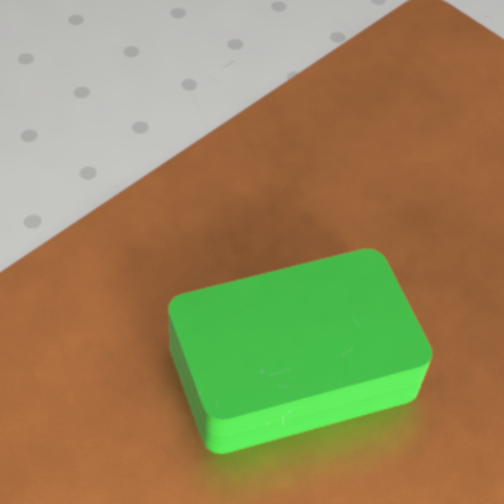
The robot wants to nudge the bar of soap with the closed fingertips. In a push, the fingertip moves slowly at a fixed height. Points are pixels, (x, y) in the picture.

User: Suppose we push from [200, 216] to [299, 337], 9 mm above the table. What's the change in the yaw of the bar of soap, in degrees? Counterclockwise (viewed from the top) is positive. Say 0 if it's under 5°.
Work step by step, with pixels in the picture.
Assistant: In the picture, it goes mostly down.
The center of mass is at [295, 348]. Projected to the push's height, it's at [294, 354].
The push's line passes right of the center of mass.
Pushing down, right of the center of mass, turns it clockwise.
Answer: -6
